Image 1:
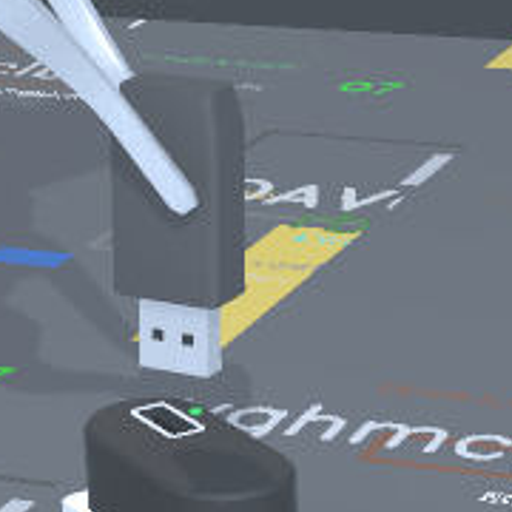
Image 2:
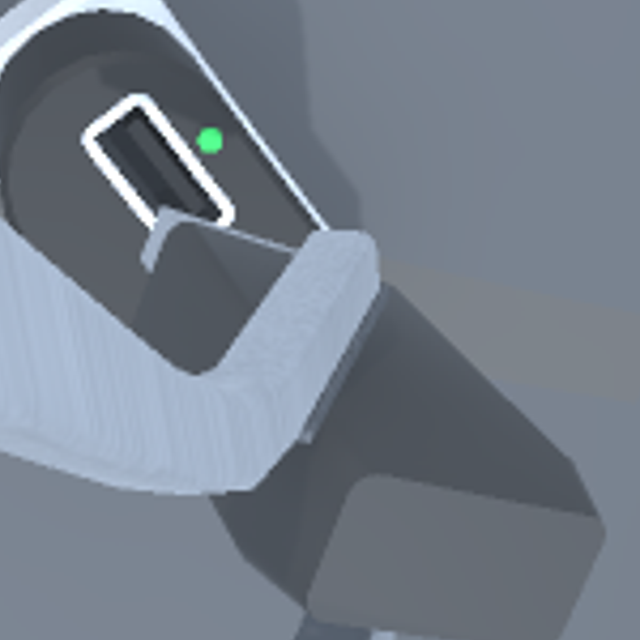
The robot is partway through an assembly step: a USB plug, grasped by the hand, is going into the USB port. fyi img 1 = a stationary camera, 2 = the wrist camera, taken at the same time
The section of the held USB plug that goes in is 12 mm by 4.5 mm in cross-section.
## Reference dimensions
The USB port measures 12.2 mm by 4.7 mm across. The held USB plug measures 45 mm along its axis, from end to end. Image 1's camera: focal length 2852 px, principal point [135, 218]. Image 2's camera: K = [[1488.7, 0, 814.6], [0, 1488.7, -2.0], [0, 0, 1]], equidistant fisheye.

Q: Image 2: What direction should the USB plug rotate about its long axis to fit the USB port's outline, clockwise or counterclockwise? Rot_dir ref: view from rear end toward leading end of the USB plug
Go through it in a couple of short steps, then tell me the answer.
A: Across its leading end, its midline runs from [210, 281] to [231, 227]
Matched to the USB port, that would run from [197, 273] to [243, 236]
So it's rolled about 31° counterclockwise
So: Clockwise
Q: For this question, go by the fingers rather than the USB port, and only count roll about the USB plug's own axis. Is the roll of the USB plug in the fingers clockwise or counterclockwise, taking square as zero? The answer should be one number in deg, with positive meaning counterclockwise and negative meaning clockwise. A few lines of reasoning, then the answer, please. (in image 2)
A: Across its leading end, its midline runs from [210, 281] to [231, 227]
Square in the fingers, that would run from [224, 281] to [216, 227]
So it's rolled about 29° clockwise
So: -29
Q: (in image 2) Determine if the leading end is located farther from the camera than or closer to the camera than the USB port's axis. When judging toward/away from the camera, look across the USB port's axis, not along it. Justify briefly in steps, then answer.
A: Image 2: leading end at [220, 254], USB port at [159, 177]
Image 1: leading end at [180, 368], USB port at [167, 420]
Let g be the gap along the axis, d the offset away from image 2's camera, and s the offset to the right in image 2
s ≈ 1.4 mm
In image 2 it looks 7.2 mm out along the axis: 0.39 g + 0.92 d - 0.01 s = 7.2
In image 1 it looks 7.7 mm out along the axis: 0.93 g - 0.35 d + 0.11 s = 7.7
Solving: g = 9.5 mm, d = 3.8 mm
So: Farther
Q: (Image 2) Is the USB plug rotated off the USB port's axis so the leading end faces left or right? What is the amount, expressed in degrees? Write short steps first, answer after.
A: Leading end at [220, 254]
30 mm back along its center line: [357, 438]
If it were straight, that would be at [337, 454]
The difference has a component of 24.8 px right
At about 16.73 px/mm, that's 24.8 / 16.73 = 1.5 mm
Its rear end leans asin(1.5 / 30) = 3° that way, so its leading end points left
So: Left, 3°
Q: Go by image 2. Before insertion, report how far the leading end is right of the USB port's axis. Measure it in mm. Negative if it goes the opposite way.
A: 1.4
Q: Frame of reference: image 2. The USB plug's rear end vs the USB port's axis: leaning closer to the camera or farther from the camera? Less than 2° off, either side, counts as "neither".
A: neither
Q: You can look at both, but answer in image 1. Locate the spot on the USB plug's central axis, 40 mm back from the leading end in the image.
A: [177, 114]
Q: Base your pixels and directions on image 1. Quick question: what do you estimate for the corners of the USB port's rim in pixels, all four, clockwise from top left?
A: [134, 411], [161, 405], [200, 428], [173, 435]
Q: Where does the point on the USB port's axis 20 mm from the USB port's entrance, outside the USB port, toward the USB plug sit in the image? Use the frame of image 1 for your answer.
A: [159, 298]
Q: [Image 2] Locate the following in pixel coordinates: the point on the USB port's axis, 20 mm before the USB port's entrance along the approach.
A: [212, 280]
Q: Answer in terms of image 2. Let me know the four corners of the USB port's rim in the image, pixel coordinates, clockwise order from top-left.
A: [92, 138], [138, 102], [225, 214], [180, 249]
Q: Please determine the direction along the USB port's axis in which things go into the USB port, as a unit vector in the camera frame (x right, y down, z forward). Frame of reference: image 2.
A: [-0.56, -0.24, 0.79]
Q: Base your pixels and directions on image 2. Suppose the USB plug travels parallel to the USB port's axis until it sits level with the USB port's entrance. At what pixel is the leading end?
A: [194, 207]
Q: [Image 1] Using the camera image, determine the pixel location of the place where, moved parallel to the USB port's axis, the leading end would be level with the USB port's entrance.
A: [183, 426]
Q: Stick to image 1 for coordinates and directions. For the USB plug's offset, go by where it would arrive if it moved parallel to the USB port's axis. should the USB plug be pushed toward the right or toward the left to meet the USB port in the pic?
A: toward the left
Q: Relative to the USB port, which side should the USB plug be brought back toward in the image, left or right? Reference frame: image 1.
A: Left
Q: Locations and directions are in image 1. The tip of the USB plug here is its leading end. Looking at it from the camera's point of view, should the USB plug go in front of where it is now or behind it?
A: behind
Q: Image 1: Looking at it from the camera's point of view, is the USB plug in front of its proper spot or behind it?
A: front
